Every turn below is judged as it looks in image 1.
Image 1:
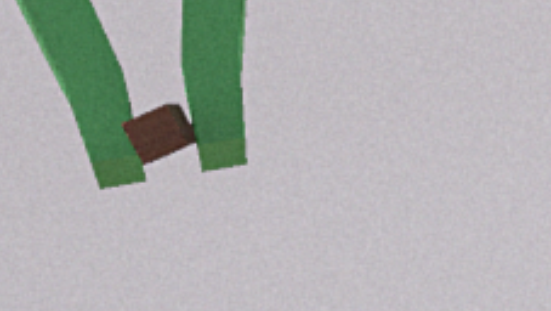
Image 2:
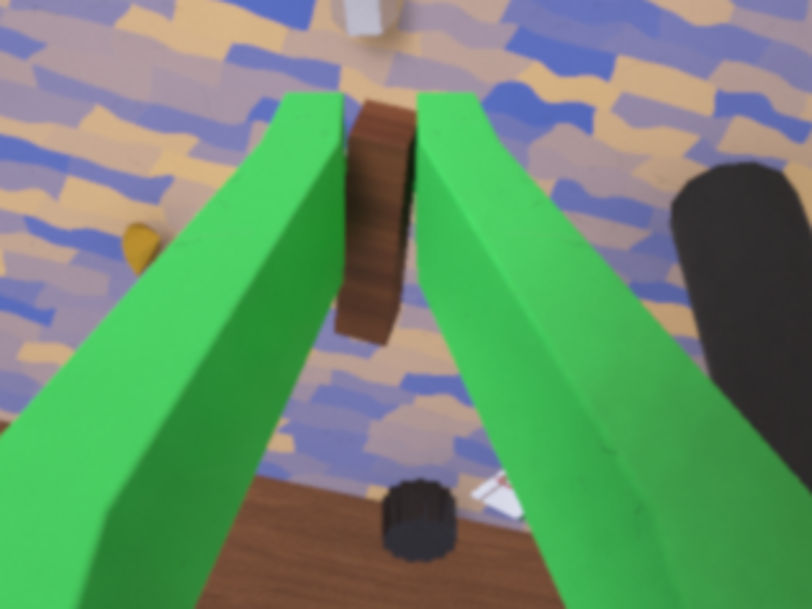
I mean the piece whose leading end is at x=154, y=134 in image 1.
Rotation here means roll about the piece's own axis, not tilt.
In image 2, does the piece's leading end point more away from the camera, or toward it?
away

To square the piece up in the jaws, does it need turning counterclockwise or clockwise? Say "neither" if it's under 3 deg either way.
clockwise
